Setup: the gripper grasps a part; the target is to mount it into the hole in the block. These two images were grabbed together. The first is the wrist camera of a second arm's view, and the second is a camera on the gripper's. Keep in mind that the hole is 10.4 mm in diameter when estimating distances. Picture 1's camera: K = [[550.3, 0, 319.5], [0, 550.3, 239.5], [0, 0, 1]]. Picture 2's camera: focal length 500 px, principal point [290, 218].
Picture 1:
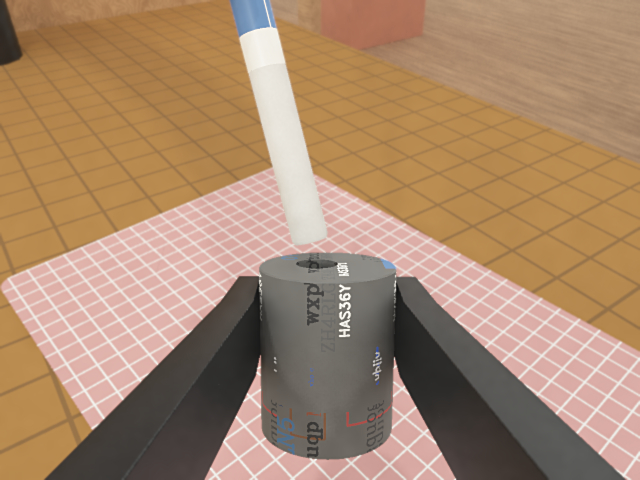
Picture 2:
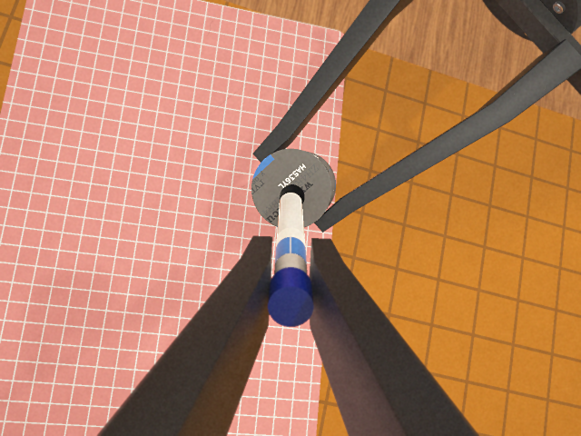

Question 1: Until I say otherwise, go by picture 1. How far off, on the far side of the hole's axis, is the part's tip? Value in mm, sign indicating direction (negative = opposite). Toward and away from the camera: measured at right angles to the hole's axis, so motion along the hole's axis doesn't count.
1.2
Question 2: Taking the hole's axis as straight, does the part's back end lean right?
no
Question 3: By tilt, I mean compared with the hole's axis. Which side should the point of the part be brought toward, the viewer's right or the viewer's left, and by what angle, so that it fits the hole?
The viewer's left, 14°
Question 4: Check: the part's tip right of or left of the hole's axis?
left
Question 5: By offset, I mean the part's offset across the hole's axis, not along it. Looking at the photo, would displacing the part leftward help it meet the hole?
No
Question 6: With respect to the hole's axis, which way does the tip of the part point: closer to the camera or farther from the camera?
closer
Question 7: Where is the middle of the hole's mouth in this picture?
[316, 263]
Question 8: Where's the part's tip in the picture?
[310, 240]
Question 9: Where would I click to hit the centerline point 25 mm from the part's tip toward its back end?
[285, 141]
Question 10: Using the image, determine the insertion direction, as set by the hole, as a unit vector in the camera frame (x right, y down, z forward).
[0.00, 0.98, 0.17]
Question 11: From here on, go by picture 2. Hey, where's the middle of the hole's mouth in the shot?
[292, 197]
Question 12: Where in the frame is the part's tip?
[290, 202]
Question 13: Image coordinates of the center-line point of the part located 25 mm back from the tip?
[290, 223]
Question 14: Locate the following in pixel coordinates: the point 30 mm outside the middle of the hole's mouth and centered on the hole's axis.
[281, 202]
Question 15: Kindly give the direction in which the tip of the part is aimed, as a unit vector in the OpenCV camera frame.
[0.00, -0.32, 0.95]
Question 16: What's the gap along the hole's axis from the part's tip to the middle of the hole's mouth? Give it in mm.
5.6 mm
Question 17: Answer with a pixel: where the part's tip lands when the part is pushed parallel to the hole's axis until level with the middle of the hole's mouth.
[292, 201]
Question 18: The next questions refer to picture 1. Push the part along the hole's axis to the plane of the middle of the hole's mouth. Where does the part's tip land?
[310, 262]
